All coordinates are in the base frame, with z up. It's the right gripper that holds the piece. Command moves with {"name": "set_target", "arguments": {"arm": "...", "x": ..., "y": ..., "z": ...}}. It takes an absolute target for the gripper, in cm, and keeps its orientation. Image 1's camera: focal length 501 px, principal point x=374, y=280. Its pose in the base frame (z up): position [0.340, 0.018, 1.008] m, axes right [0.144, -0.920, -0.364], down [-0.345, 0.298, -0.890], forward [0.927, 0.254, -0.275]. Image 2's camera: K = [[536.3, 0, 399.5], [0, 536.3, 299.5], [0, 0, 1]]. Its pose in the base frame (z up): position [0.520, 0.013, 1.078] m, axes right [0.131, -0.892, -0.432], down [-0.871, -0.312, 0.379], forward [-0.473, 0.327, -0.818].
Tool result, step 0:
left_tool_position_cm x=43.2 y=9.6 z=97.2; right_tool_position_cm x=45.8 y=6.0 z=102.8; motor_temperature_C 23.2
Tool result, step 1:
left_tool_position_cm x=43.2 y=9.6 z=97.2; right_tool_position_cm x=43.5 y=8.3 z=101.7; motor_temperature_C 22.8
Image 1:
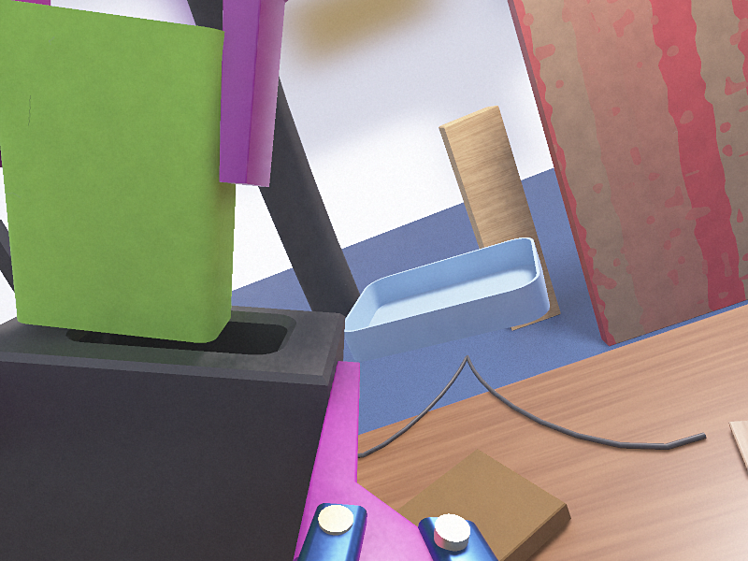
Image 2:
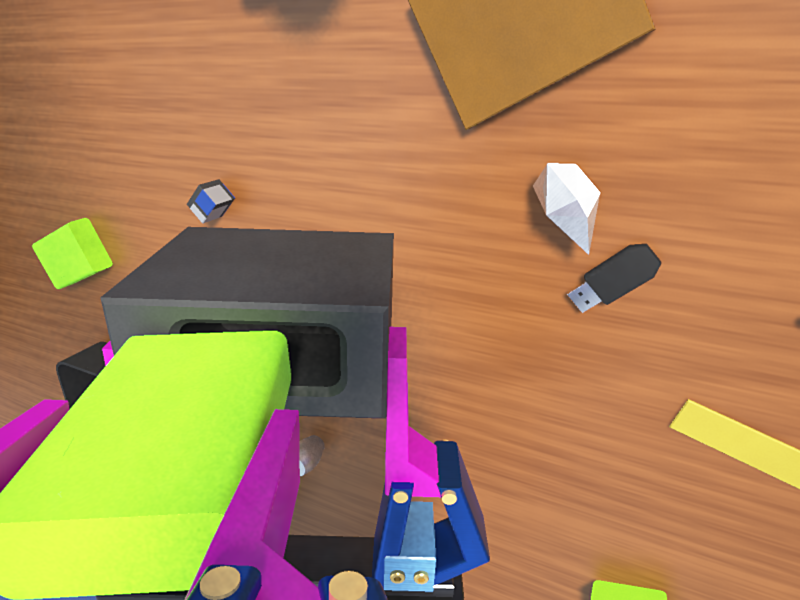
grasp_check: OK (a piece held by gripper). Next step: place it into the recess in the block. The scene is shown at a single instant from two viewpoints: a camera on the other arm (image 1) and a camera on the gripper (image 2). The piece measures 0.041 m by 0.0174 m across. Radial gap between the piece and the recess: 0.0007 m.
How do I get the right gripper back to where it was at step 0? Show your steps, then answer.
Now at x=43.5 y=8.3 z=101.7
Move by x=2.3 y=-2.3 z=1.1
x: 43.5 + 2.3 = 45.8
y: 8.3 - 2.3 = 6.0
z: 101.7 + 1.1 = 102.8
Answer: {"name": "set_target", "arguments": {"arm": "right", "x": 45.8, "y": 6.0, "z": 102.8}}
